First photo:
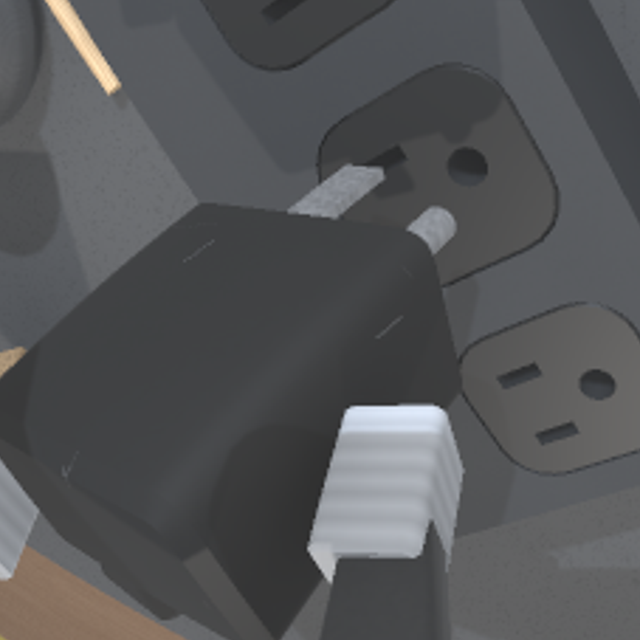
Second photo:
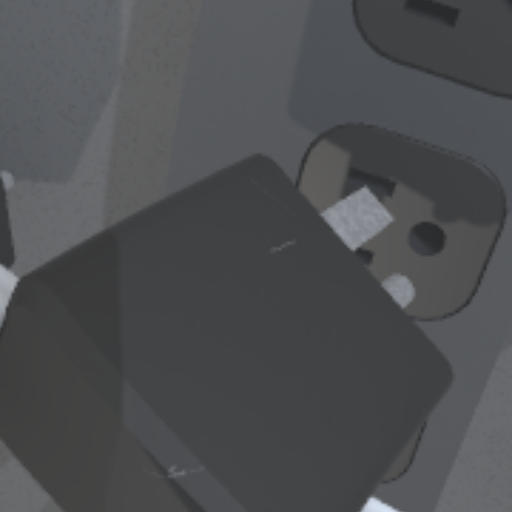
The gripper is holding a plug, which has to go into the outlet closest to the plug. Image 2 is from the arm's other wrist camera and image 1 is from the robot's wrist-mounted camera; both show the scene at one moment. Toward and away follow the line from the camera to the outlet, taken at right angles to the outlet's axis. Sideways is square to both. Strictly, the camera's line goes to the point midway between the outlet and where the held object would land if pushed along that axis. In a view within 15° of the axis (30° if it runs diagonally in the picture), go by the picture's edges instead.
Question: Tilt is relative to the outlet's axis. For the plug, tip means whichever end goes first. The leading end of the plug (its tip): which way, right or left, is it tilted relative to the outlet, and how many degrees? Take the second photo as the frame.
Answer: Right, 18°

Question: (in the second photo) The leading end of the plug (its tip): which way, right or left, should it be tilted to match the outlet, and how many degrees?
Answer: Left, 18°

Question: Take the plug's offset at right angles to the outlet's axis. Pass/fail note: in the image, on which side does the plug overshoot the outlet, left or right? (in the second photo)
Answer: Left

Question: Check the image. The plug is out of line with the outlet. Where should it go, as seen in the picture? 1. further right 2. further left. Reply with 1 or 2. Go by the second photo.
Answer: 1

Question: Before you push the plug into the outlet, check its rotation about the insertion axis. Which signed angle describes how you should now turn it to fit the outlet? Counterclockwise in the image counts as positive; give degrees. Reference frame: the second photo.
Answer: +26°
